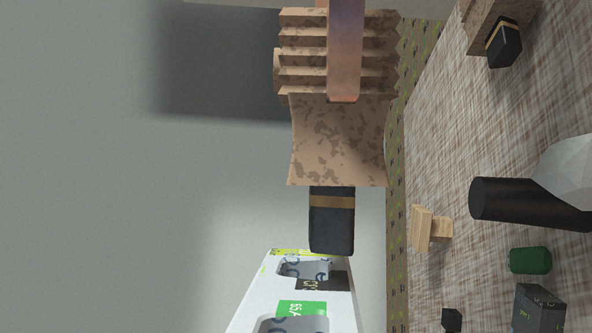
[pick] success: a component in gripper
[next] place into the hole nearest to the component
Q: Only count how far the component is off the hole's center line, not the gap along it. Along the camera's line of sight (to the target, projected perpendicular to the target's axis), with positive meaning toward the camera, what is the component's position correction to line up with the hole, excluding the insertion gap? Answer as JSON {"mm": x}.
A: {"mm": -6}

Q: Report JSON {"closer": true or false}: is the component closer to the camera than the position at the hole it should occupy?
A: {"closer": true}

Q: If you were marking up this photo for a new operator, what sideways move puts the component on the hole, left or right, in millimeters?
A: Left, 9 mm
